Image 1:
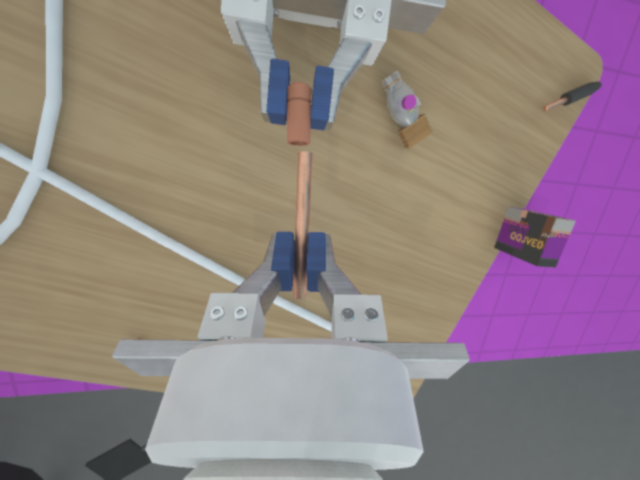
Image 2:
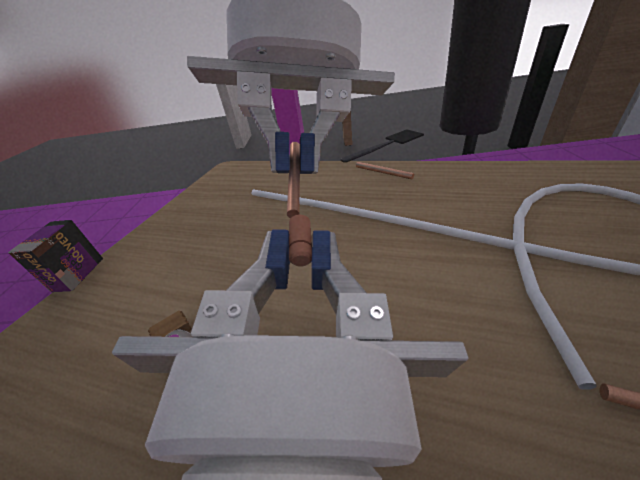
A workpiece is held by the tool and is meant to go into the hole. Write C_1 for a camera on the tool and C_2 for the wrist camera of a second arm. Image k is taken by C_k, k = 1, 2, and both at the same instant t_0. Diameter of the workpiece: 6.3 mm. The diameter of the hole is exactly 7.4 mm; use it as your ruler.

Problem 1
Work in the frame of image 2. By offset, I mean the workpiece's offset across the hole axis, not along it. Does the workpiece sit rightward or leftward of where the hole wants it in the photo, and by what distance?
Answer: Leftward, 3.1 mm
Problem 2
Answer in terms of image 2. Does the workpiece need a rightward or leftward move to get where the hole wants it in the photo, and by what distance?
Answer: Rightward, 3.1 mm
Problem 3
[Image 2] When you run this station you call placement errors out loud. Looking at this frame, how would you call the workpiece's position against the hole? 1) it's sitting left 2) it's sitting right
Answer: 1
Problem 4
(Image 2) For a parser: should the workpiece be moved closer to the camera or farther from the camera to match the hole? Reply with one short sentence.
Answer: It should be moved farther from the camera.
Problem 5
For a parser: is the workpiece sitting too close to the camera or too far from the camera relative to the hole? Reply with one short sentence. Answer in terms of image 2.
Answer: It is too close to the camera.
